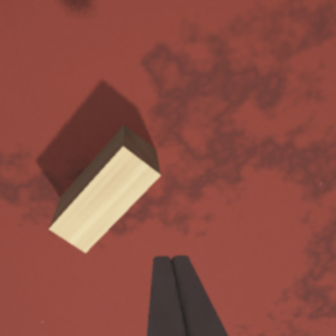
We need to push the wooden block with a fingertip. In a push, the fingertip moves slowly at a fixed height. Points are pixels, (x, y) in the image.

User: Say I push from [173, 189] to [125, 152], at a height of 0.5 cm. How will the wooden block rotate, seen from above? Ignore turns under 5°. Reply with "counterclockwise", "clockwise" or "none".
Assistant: counterclockwise

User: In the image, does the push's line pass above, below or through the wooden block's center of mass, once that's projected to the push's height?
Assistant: Above it

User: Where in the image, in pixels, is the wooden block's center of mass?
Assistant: [105, 187]

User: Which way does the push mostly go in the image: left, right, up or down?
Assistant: left
